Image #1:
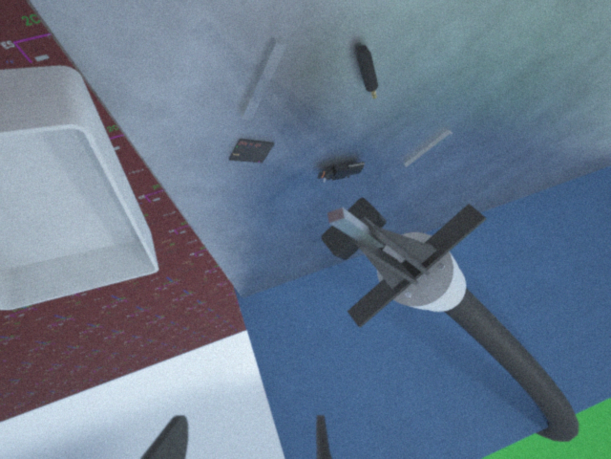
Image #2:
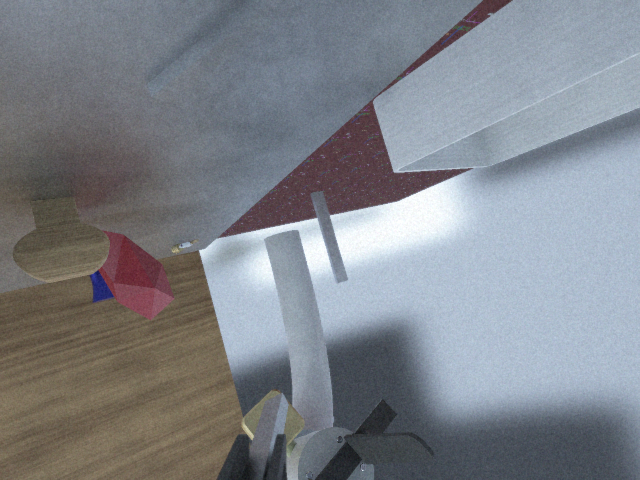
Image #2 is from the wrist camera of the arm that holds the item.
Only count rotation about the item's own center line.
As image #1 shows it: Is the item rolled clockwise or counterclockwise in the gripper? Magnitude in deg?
clockwise, 28 deg
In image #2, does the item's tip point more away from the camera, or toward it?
away
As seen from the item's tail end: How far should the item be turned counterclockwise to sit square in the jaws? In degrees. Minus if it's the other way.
-28
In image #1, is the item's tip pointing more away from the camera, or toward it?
toward
